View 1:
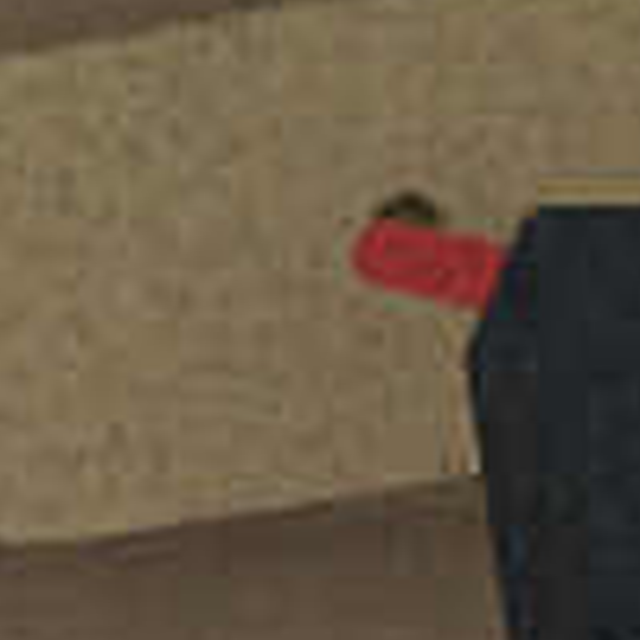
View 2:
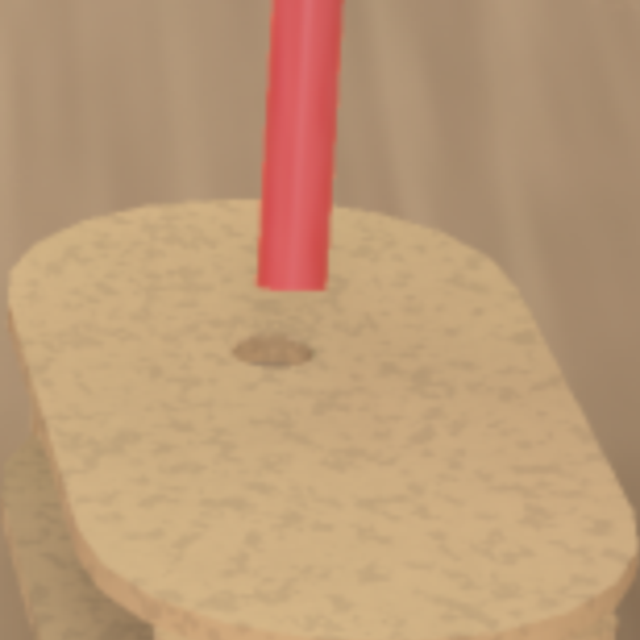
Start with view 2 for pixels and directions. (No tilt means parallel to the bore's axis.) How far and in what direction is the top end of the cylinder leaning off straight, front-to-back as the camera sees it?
17° away from the camera

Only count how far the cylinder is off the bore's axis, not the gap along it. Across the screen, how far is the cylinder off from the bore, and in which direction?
1 mm to the right

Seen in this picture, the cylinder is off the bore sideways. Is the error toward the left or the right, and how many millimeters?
Toward the right, 1 mm

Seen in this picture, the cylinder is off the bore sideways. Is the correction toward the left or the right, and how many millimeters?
Toward the left, 1 mm

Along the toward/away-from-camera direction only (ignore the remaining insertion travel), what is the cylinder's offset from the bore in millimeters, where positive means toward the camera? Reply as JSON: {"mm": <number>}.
{"mm": 3}

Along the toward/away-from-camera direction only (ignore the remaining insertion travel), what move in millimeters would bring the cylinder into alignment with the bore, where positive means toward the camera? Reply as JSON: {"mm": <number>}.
{"mm": -3}

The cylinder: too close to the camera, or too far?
Too close
